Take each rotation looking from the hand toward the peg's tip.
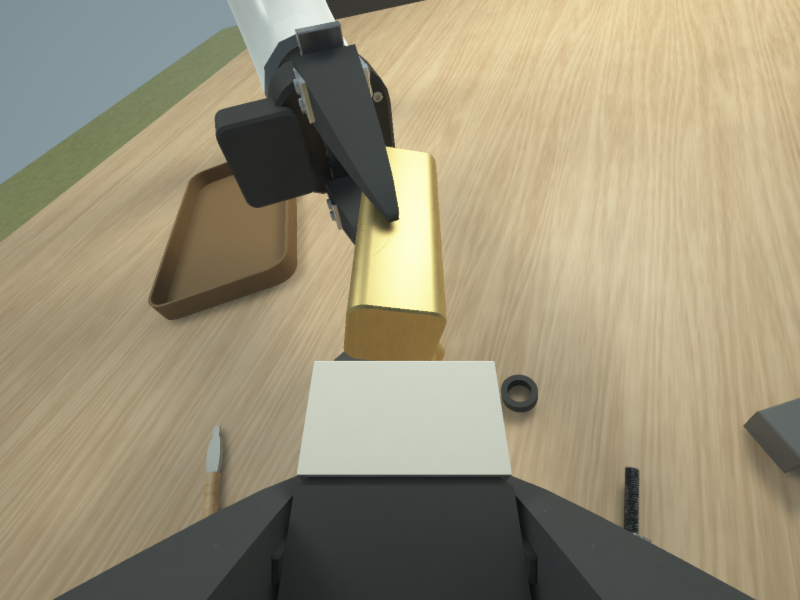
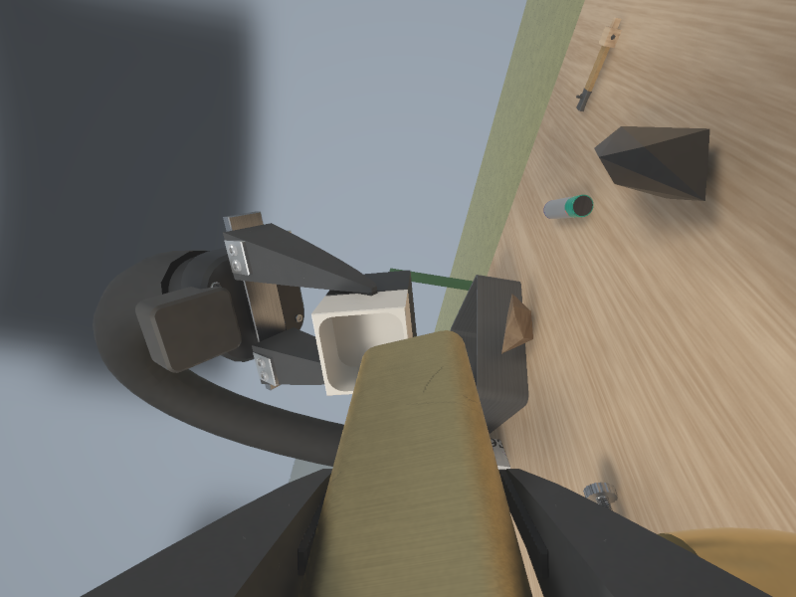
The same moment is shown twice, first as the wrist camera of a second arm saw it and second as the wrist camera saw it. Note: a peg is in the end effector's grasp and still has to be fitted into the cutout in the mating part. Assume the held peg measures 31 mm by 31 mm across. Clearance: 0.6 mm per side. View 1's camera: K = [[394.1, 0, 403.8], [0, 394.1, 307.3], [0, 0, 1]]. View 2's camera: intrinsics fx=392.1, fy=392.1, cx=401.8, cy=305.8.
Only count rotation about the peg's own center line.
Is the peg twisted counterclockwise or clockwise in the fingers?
Counterclockwise
